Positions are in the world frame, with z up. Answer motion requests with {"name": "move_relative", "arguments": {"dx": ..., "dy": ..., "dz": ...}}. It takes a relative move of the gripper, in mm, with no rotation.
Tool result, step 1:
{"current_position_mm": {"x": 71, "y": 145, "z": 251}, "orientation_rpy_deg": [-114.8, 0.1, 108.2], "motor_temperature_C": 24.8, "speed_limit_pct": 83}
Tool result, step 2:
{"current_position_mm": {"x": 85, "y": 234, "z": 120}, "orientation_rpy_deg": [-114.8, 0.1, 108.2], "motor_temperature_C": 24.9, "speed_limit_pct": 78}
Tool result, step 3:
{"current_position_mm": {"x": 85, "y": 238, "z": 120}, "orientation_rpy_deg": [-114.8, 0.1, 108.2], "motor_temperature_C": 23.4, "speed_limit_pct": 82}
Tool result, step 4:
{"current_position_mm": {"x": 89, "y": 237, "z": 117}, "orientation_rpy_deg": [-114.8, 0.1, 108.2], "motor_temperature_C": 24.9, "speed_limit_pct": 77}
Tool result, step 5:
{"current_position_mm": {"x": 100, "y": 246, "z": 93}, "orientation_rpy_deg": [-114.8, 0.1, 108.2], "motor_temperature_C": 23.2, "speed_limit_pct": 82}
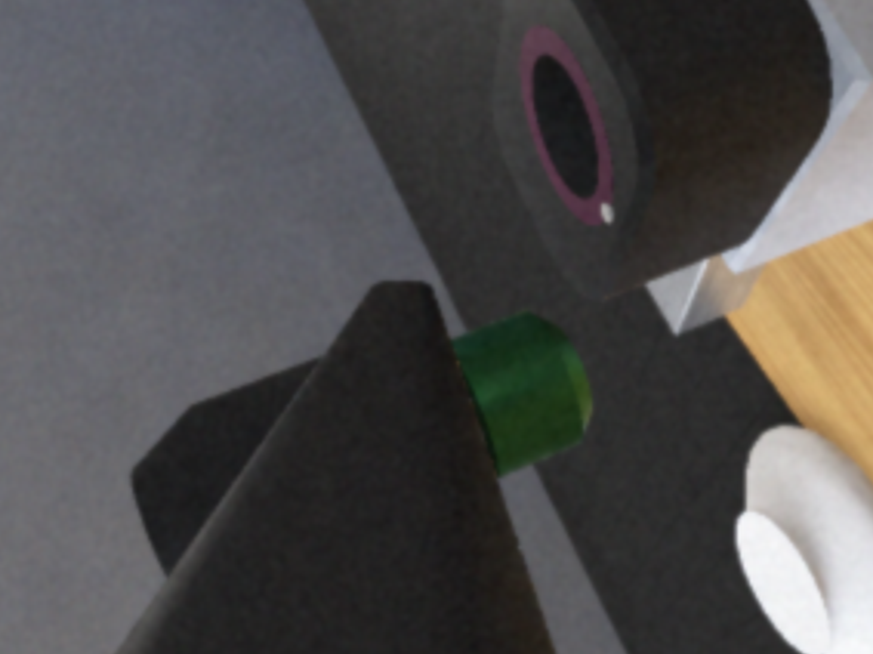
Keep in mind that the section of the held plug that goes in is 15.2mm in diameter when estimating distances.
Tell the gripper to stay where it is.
{"name": "move_relative", "arguments": {"dx": 0, "dy": 0, "dz": 0}}
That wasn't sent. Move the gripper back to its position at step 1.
{"name": "move_relative", "arguments": {"dx": -29, "dy": -101, "dz": 158}}
